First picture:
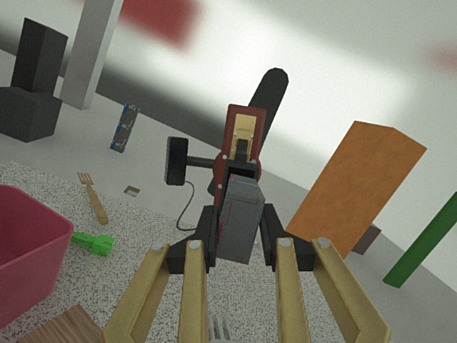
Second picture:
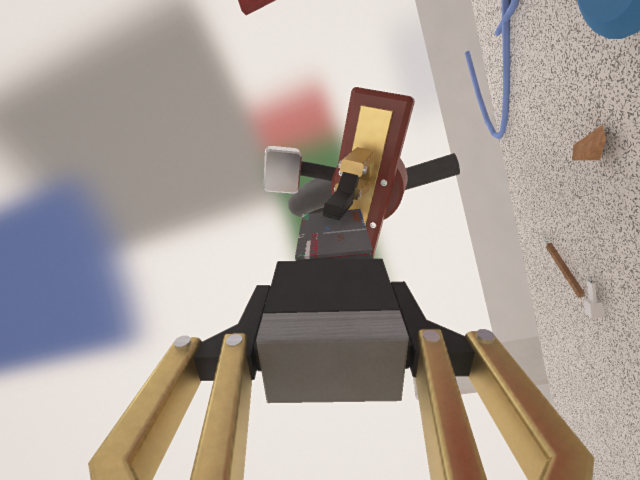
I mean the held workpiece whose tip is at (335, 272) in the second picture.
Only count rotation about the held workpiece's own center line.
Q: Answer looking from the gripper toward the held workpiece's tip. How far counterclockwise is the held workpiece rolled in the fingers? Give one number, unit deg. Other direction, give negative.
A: -16
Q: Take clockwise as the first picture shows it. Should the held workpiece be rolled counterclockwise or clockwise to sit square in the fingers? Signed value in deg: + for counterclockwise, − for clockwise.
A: 16
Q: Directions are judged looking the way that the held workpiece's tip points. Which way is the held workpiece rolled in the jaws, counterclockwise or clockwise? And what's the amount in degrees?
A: Clockwise, 16°
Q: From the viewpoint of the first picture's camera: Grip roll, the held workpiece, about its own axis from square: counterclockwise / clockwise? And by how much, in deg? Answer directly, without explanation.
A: Clockwise, 16°
